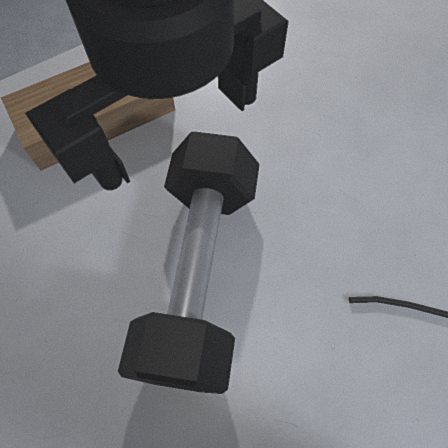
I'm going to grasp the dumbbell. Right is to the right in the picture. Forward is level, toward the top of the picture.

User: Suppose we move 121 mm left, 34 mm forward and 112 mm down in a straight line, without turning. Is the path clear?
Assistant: Yes.
